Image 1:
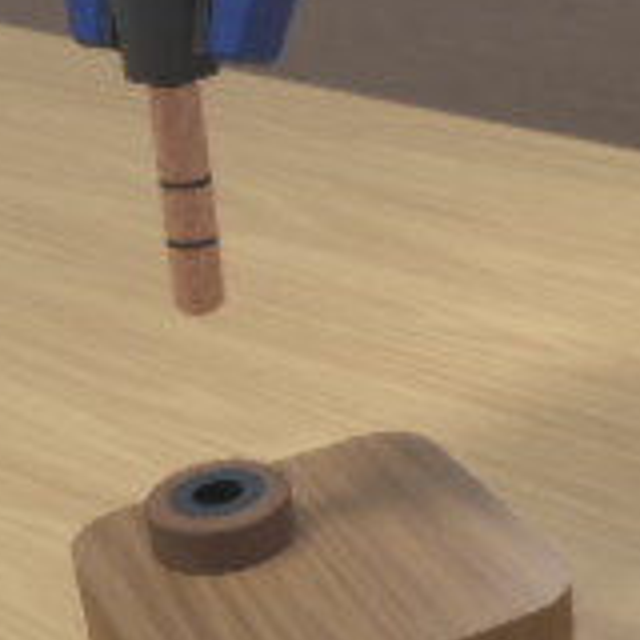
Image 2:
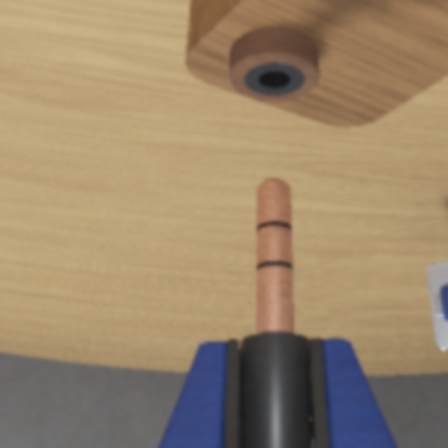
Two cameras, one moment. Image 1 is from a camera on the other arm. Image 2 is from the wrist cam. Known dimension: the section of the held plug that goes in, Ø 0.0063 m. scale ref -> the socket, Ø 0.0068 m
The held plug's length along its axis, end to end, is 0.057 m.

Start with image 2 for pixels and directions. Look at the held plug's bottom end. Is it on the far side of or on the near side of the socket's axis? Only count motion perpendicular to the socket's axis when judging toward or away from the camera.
Near side

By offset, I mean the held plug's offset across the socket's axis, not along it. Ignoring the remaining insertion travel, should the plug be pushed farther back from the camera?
Yes.

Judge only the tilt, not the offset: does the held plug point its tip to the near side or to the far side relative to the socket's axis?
Far side
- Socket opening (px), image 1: (217, 492)
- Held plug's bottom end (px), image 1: (200, 309)
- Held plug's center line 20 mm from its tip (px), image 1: (182, 155)
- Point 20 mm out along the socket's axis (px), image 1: (194, 355)
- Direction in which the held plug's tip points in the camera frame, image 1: [0.02, 0.92, 0.39]
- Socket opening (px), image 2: (274, 79)
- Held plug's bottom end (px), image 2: (273, 183)
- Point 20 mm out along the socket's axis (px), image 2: (275, 166)
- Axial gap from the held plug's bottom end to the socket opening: 25.0 mm
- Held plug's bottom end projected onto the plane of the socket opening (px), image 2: (272, 71)
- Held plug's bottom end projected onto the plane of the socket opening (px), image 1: (228, 481)
